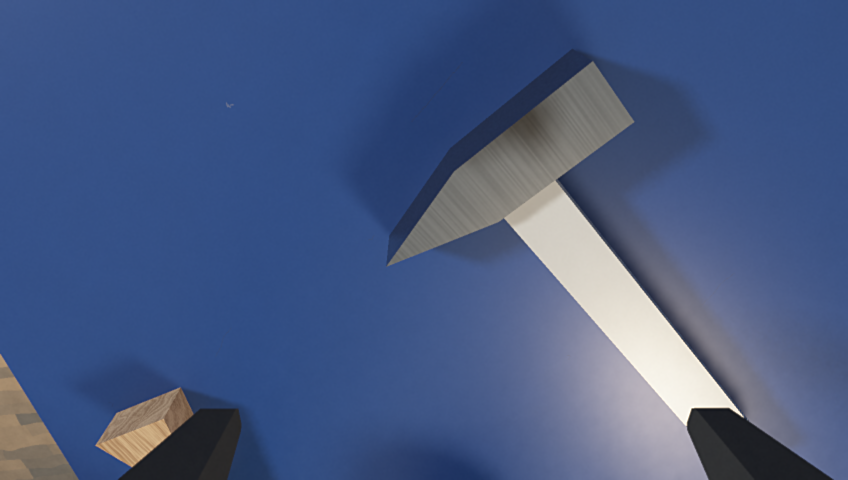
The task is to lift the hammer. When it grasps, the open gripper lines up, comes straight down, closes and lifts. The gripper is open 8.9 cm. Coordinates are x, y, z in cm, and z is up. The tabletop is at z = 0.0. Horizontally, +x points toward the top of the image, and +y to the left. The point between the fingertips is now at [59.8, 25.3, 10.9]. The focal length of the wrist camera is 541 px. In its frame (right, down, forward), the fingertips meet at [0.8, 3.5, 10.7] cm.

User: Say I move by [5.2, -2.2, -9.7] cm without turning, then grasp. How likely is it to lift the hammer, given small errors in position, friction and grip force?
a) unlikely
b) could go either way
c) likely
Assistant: a

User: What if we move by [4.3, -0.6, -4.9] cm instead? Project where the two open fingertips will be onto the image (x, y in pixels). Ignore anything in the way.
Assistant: [293, 130] and [662, 132]

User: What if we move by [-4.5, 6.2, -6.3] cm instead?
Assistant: [131, 374] and [395, 374]

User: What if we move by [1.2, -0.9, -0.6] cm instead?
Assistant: [285, 347] and [733, 347]

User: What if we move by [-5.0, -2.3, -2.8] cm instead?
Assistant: [376, 469] and [685, 468]

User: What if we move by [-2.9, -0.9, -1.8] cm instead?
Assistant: [313, 447] and [664, 446]

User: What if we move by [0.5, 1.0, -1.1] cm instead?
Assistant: [202, 362] and [623, 362]

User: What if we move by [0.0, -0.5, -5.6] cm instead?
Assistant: [313, 269] and [620, 270]

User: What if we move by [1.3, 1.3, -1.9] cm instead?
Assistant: [194, 305] and [604, 306]
